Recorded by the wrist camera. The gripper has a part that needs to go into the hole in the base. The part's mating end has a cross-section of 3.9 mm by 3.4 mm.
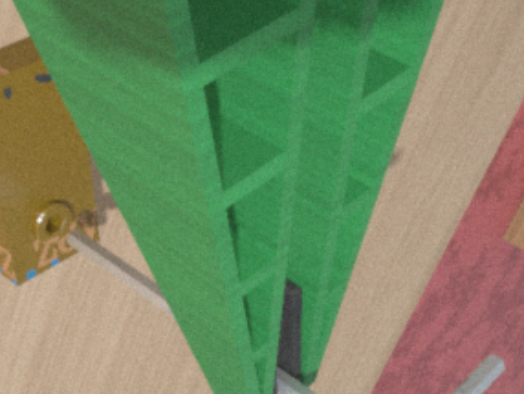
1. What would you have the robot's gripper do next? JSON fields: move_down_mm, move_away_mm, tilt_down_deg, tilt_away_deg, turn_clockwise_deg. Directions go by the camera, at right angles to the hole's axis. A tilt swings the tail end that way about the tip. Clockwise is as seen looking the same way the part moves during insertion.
{"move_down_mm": 0.2, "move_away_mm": 0.1, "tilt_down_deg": 1, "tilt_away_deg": -2, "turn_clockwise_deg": 5}
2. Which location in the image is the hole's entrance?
(55, 224)
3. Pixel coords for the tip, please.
(73, 236)
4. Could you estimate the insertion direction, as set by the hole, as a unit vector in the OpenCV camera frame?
[-0.73, -0.54, 0.43]
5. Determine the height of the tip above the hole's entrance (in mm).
6 mm
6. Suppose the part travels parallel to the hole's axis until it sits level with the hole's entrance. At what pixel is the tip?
(55, 223)
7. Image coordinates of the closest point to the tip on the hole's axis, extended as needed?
(73, 237)
